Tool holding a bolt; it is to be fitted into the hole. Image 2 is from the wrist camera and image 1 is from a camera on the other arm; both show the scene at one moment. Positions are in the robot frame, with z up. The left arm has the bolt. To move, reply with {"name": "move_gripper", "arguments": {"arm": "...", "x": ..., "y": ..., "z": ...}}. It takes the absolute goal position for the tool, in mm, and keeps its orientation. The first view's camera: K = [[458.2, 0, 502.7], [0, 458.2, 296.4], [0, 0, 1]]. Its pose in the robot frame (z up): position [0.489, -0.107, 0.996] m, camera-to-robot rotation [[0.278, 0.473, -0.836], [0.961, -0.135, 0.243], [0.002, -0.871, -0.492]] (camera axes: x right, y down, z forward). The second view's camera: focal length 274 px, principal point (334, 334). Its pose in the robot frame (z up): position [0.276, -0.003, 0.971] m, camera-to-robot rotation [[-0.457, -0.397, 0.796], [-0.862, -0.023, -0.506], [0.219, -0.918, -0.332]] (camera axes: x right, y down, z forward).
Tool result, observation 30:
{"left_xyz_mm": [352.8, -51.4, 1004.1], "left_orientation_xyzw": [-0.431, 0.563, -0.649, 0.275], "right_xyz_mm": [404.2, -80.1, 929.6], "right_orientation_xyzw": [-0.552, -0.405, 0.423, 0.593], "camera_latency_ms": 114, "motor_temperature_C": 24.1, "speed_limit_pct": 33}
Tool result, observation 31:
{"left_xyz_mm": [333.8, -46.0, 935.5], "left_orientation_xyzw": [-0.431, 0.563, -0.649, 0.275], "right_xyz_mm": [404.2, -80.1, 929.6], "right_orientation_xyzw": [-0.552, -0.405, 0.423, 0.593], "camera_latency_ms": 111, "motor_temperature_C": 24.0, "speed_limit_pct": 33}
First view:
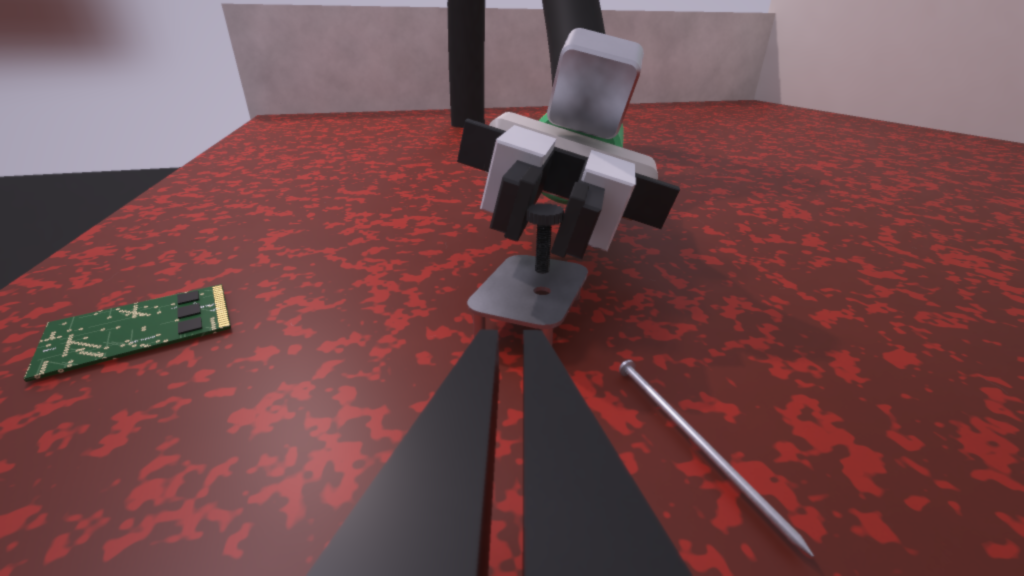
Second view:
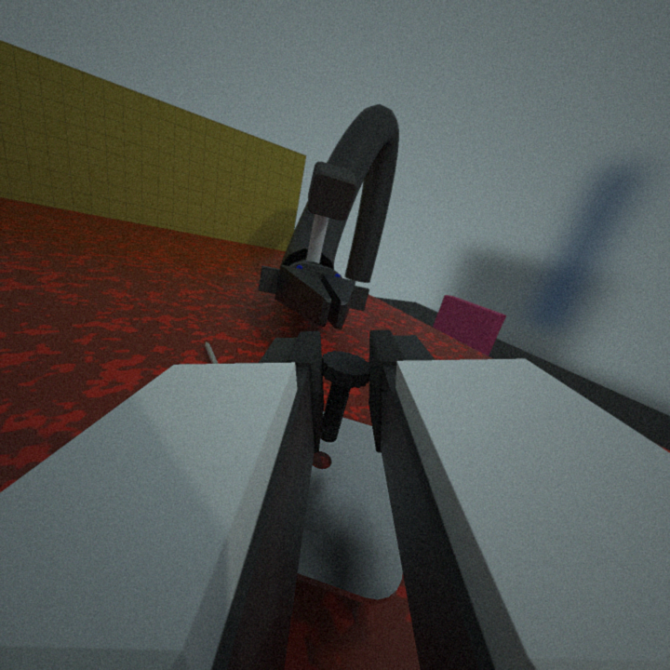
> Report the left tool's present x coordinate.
333.8

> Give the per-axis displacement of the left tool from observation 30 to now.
[-19.0, 5.4, -68.6]

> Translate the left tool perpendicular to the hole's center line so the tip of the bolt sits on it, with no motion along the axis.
{"name": "move_gripper", "arguments": {"arm": "left", "x": 333.7, "y": -45.6, "z": 935.5}}
